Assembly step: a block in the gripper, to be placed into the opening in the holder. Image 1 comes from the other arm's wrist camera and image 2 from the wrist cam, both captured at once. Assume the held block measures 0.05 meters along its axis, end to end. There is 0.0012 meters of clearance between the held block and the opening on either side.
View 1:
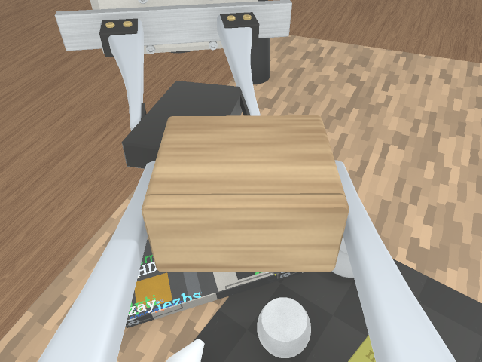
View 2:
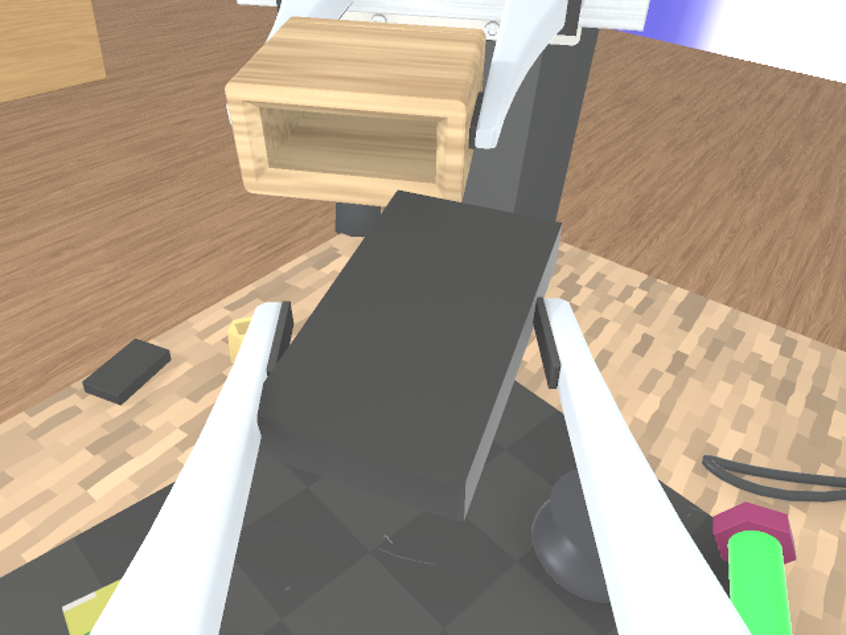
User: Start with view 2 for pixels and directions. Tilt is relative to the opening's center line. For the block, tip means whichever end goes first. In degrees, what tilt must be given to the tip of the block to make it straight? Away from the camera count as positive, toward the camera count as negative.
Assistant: +7°

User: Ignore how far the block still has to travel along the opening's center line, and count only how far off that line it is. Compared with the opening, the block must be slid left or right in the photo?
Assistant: Left

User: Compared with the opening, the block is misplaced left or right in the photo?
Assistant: Right

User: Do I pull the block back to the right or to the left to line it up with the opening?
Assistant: left

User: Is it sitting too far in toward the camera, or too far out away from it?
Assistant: Too far out away from it

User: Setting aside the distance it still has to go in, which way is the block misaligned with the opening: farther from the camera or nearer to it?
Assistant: Farther

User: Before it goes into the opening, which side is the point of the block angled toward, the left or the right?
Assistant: It's angled toward the right.

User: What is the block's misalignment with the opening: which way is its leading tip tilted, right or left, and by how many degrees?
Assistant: Right, 10 degrees

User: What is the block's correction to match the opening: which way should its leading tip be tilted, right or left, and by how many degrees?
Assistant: Left, 10 degrees
